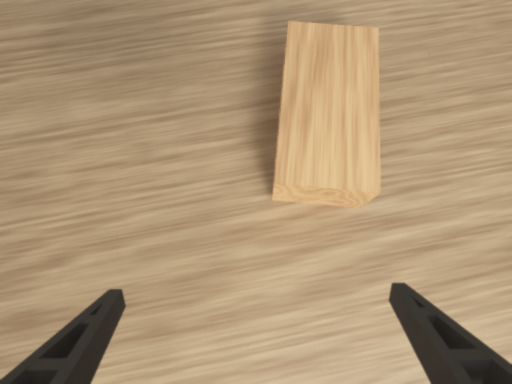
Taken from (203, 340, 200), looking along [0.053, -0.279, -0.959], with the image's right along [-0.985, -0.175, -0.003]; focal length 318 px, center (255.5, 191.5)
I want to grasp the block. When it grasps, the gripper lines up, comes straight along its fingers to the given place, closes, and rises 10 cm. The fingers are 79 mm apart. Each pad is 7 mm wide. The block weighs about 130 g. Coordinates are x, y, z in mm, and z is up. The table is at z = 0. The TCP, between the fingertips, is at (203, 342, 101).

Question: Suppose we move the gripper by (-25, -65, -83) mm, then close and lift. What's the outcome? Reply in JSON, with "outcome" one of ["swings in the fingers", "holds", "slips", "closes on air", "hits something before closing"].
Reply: {"outcome": "holds"}
